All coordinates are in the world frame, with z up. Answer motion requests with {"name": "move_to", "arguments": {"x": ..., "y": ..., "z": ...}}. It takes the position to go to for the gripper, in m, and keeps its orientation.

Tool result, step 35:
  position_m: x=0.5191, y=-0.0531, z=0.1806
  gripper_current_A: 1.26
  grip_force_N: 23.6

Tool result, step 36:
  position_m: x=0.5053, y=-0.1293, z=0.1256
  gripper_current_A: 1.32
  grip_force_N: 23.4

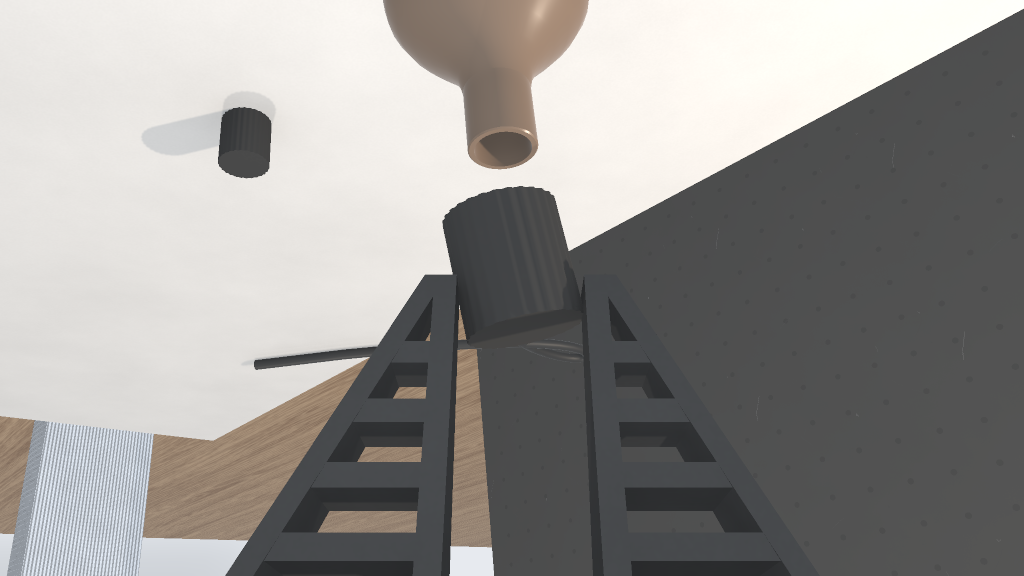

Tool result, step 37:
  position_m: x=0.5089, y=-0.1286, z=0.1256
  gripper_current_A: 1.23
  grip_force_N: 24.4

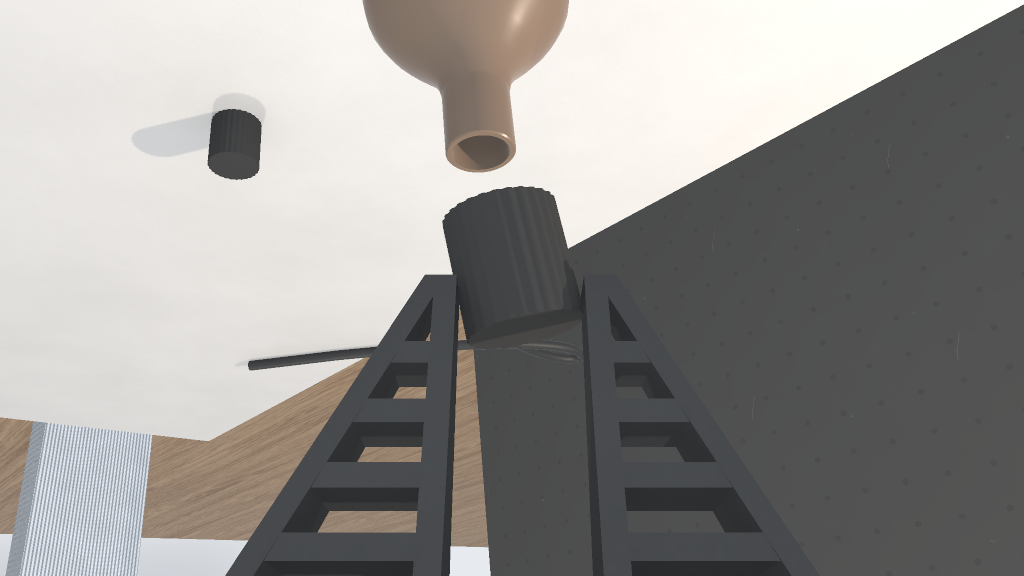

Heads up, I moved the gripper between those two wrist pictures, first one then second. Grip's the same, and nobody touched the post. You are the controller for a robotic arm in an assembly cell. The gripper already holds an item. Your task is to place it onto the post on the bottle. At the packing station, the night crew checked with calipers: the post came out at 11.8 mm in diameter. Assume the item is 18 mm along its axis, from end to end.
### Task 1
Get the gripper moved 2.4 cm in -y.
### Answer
{"name": "move_to", "arguments": {"x": 0.5089, "y": -0.1526, "z": 0.1256}}
